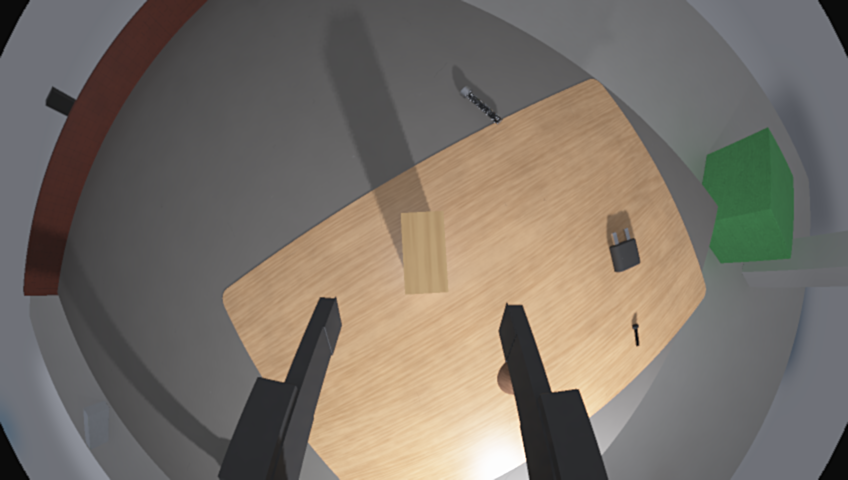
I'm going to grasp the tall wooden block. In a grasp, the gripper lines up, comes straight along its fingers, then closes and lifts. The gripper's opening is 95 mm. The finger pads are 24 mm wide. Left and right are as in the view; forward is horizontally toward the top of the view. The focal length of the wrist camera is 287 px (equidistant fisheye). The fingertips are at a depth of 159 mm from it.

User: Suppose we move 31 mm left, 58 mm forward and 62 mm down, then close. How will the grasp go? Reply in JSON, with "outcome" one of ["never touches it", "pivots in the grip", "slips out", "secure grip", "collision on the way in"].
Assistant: {"outcome": "collision on the way in"}

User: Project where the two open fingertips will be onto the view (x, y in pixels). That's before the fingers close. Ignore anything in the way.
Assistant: (326, 227) and (442, 231)

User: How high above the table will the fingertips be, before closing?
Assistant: 82 mm
